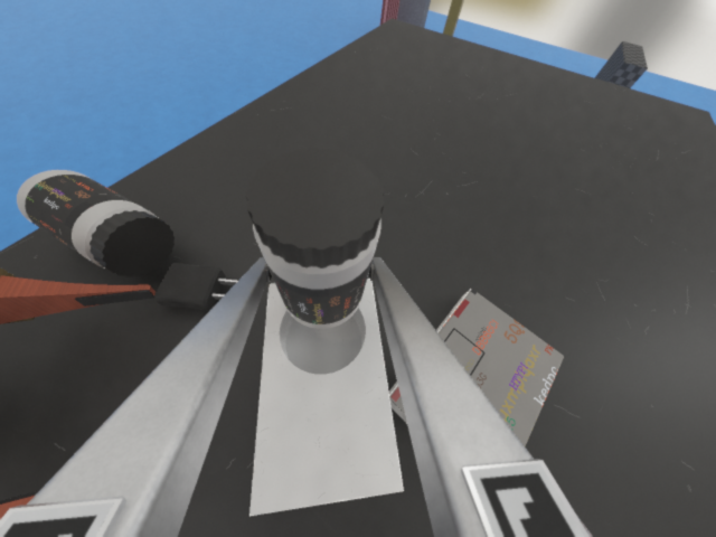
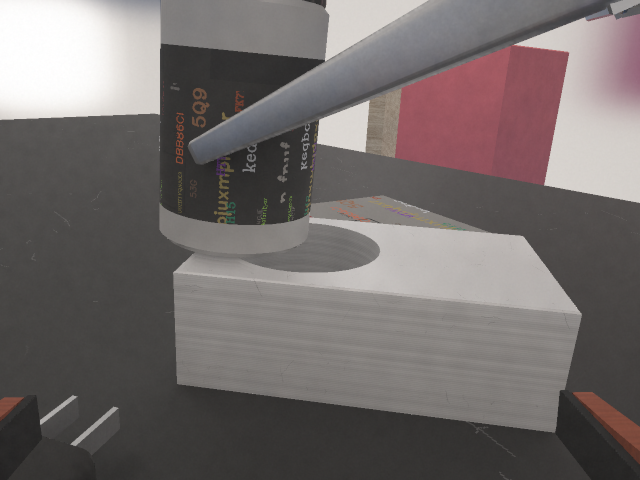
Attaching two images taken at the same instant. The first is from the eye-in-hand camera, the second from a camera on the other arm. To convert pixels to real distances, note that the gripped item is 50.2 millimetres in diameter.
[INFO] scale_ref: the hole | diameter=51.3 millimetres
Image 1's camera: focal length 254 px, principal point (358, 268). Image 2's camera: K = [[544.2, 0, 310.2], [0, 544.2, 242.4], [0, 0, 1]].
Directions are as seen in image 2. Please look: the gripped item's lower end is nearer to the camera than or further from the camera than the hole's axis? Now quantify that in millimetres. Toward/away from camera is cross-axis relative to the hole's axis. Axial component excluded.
6 mm further
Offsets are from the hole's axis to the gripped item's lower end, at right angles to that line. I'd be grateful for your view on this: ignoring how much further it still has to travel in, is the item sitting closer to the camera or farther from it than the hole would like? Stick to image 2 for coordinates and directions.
farther
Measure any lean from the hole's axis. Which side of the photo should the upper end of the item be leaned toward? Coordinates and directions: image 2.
The left.
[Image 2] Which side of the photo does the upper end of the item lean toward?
The right.
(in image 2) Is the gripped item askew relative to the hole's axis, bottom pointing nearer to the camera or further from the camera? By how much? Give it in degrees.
0°
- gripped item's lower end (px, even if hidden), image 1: (323, 291)
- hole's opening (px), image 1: (323, 328)
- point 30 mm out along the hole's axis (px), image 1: (321, 309)
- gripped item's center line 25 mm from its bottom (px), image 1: (322, 273)
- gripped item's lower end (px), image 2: (234, 233)
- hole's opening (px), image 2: (304, 244)
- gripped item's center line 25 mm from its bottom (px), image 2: (238, 161)
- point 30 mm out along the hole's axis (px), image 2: (308, 155)
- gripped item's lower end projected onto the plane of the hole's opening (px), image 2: (234, 237)
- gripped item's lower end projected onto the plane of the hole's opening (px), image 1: (323, 292)
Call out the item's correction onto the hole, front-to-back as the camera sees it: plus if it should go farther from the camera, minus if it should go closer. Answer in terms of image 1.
-24 mm
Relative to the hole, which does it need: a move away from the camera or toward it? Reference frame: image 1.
toward
